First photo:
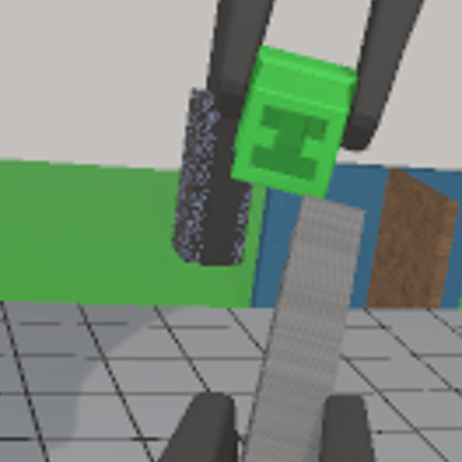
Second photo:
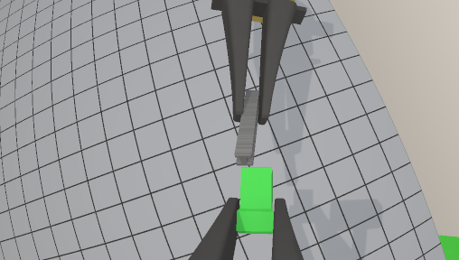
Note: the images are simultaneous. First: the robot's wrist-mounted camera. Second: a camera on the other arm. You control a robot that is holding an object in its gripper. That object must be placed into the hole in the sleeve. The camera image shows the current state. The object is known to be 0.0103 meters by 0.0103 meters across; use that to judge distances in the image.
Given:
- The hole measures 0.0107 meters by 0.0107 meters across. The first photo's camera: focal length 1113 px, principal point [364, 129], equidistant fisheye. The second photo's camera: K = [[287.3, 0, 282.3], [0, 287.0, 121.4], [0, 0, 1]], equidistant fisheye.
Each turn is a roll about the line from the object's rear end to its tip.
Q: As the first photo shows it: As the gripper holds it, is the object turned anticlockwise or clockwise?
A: clockwise
